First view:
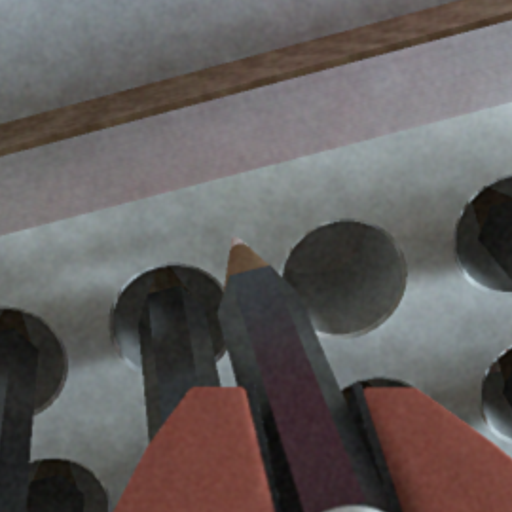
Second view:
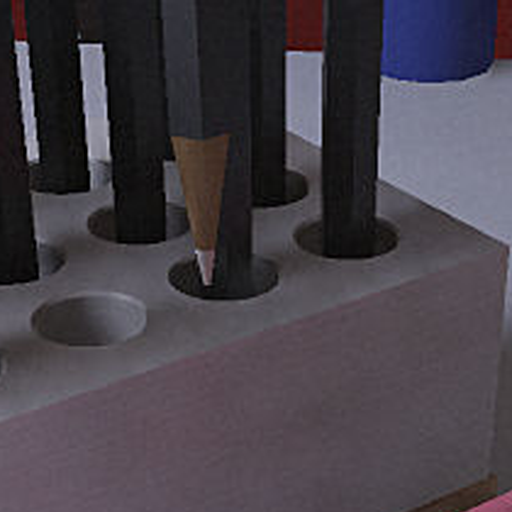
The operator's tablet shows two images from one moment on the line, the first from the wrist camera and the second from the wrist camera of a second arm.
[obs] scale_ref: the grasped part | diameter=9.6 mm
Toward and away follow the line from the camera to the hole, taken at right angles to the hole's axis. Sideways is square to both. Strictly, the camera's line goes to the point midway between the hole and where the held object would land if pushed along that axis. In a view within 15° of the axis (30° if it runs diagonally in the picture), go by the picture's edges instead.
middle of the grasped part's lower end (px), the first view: (235, 239)
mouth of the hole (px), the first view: (342, 280)
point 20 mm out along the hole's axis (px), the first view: (370, 335)
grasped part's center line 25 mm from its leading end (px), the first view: (259, 309)
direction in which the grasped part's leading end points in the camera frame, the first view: [-0.03, -0.43, 0.90]
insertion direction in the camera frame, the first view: [-0.02, -0.43, 0.90]
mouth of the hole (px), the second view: (90, 317)
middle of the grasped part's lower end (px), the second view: (207, 284)
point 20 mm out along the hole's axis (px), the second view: (79, 186)
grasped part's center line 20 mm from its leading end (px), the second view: (200, 148)
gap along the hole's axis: 6 mm
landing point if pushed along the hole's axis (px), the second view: (208, 323)
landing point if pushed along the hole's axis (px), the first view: (230, 225)
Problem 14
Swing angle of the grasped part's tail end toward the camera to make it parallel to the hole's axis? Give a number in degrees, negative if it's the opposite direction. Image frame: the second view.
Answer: 0
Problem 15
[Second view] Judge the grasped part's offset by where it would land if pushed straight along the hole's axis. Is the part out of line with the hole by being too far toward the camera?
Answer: Yes
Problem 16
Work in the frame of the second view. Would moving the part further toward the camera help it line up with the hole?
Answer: No
